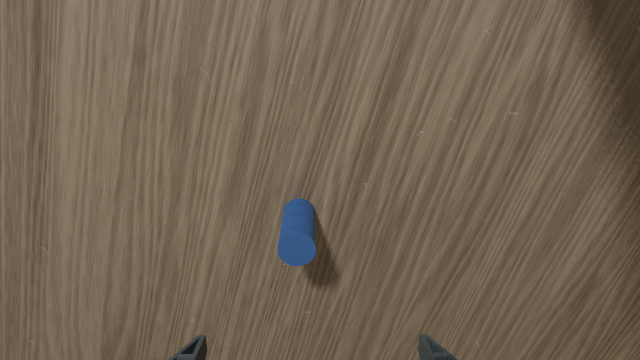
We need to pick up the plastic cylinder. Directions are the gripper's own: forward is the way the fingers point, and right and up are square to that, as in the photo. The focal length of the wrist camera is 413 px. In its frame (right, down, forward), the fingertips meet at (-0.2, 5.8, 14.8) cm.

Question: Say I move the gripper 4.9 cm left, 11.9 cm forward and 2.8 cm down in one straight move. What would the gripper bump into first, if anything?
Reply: The plastic cylinder
